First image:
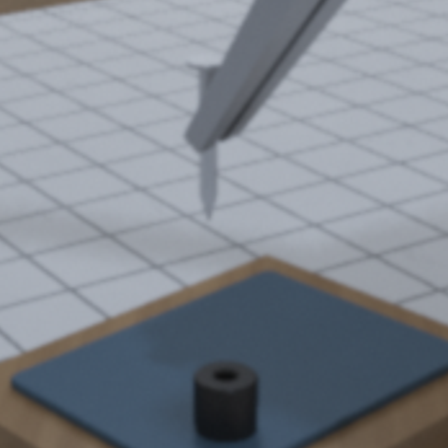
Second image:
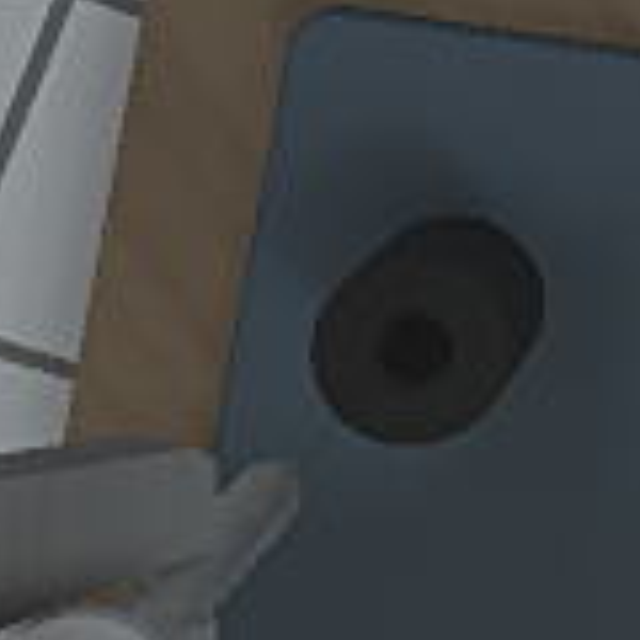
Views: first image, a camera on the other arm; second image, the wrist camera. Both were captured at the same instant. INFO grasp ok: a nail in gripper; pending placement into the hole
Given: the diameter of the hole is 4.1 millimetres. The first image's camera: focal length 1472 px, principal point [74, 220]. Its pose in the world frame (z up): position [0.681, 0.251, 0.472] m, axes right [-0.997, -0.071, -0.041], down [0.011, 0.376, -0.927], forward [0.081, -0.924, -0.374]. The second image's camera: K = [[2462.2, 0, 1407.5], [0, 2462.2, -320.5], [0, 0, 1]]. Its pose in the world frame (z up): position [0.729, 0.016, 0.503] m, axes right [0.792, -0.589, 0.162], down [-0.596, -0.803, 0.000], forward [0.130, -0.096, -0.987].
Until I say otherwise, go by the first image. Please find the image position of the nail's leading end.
[208, 220]
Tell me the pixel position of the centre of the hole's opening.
[225, 375]
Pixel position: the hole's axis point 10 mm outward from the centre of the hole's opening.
[225, 326]
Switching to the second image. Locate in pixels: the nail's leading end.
[295, 464]
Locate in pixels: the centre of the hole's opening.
[411, 351]
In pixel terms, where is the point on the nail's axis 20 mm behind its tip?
[159, 614]
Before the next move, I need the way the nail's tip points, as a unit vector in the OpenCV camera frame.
[-0.16, 0.00, 0.99]
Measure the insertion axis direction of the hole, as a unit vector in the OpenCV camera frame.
[-0.16, 0.00, 0.99]
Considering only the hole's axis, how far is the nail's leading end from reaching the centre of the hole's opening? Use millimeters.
31.7 mm
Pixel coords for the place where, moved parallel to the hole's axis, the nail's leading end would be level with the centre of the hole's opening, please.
[439, 305]
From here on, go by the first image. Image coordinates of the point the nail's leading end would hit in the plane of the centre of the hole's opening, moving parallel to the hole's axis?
[209, 378]
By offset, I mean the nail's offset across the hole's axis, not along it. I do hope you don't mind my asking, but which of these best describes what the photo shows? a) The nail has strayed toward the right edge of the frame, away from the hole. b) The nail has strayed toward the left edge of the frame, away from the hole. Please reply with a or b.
b
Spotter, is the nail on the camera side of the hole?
Yes
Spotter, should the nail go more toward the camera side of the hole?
No
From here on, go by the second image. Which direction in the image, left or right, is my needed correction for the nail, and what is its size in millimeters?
Left, 1.7 mm
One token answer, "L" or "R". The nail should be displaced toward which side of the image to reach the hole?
L
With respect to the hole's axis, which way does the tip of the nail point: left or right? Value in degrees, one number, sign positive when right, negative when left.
0
